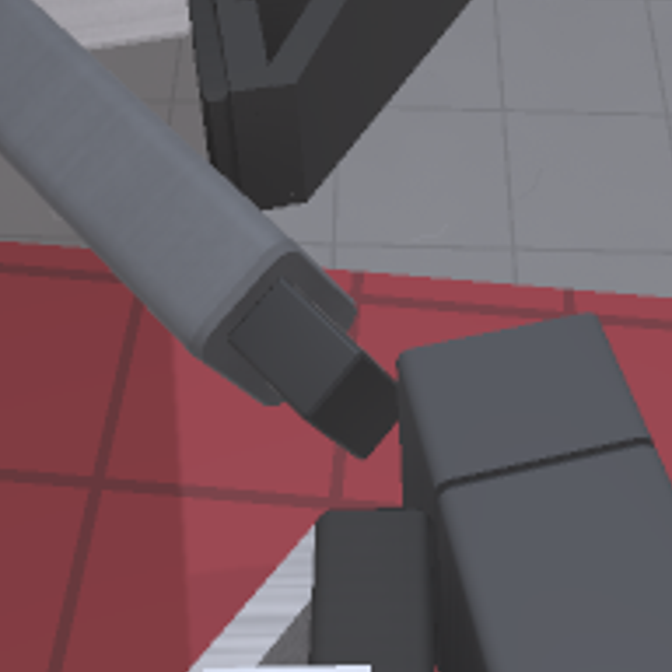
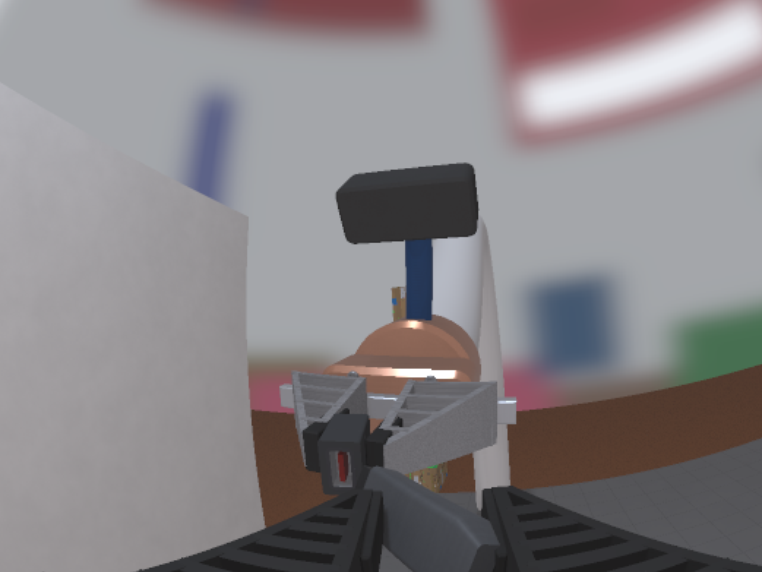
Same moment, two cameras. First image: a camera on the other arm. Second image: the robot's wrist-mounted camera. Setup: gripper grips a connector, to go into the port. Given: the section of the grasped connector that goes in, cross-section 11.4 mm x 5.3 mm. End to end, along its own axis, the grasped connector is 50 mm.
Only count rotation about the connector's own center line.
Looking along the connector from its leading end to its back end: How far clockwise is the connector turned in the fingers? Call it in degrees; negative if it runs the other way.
-24
